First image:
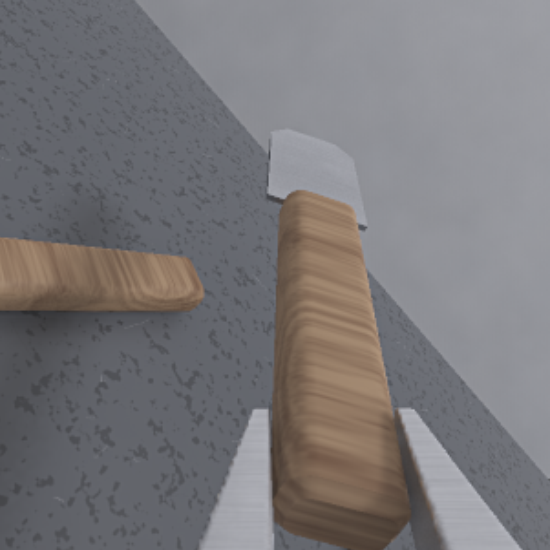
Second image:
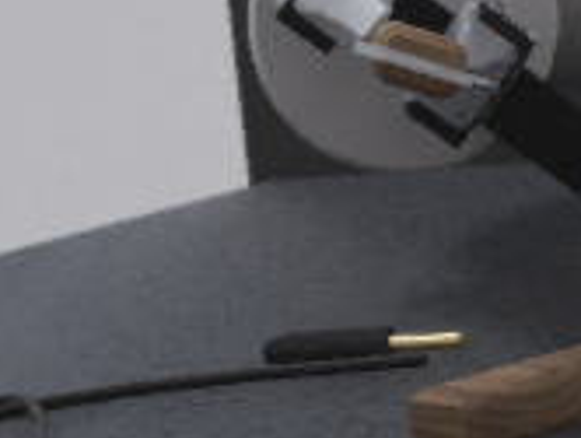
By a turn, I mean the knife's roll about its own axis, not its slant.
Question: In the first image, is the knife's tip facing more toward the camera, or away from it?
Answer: Away

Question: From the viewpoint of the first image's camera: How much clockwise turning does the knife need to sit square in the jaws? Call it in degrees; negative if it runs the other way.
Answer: -18.9
